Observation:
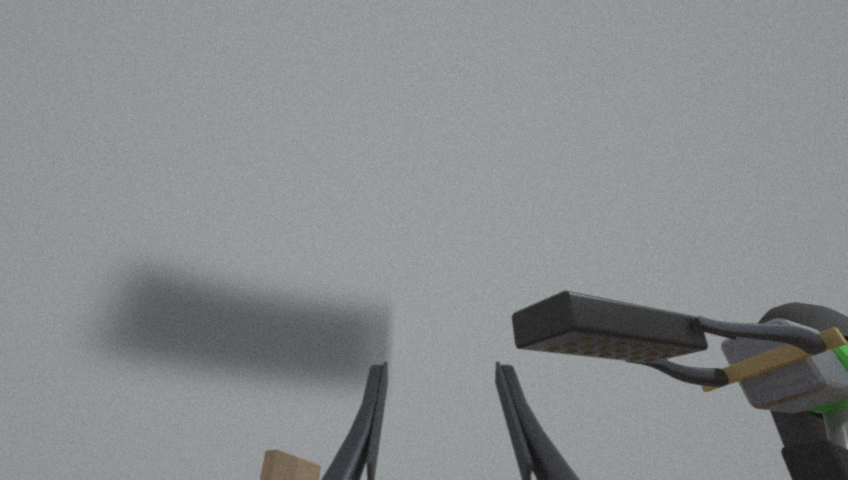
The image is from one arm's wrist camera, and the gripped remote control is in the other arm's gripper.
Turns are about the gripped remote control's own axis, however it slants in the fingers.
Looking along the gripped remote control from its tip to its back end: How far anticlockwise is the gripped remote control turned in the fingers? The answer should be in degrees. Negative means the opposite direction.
-10
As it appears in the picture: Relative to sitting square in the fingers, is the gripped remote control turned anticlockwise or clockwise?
clockwise
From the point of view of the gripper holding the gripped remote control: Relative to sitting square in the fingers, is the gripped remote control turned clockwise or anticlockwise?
anticlockwise
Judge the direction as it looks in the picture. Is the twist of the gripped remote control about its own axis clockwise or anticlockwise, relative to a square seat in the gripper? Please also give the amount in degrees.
10° clockwise
